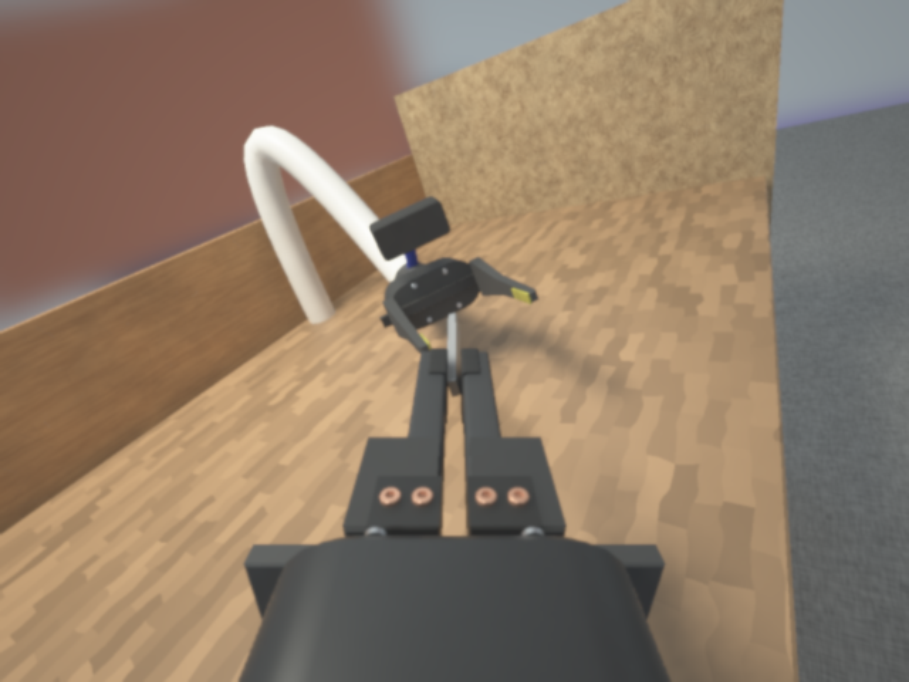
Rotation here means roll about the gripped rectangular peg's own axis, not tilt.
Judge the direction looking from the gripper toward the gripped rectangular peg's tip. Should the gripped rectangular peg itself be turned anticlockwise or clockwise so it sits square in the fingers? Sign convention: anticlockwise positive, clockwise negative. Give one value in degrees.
-17
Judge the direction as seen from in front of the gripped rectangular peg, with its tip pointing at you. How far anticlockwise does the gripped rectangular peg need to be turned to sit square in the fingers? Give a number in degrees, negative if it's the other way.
17
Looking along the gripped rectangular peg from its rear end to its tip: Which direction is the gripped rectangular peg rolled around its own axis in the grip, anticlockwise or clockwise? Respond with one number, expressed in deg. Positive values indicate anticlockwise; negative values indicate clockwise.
17
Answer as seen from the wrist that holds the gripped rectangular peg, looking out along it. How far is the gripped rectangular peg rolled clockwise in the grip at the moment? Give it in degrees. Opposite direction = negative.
-17
